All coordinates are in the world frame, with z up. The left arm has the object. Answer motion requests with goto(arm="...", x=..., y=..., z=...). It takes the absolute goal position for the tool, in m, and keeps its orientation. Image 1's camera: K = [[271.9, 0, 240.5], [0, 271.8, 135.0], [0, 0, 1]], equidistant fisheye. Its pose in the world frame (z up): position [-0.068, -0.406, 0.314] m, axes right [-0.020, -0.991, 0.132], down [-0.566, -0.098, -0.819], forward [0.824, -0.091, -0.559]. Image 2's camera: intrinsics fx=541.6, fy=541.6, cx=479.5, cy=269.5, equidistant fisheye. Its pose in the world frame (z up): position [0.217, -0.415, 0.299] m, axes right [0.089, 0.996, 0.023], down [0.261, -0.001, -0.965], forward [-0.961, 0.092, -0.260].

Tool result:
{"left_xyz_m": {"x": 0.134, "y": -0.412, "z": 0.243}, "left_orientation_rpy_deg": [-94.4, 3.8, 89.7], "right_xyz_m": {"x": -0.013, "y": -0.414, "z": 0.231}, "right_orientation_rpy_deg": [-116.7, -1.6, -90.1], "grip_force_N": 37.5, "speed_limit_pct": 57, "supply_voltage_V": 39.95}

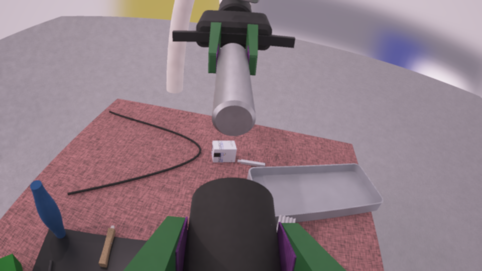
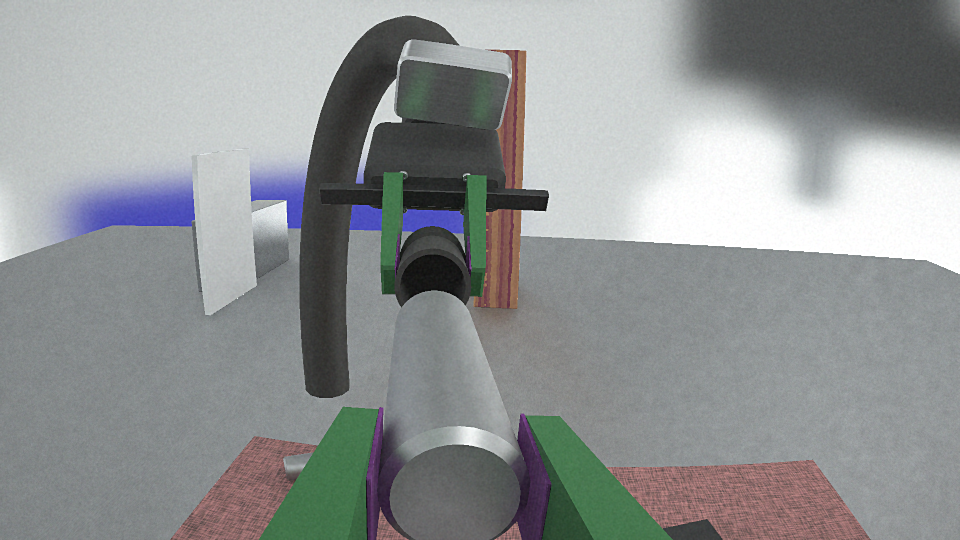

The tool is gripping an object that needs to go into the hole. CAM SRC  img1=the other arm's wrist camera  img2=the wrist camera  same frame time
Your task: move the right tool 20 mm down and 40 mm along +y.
goto(arm="right", x=-0.013, y=-0.374, z=0.211)
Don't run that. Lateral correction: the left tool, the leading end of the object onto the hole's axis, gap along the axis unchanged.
goto(arm="left", x=0.134, y=-0.412, z=0.243)
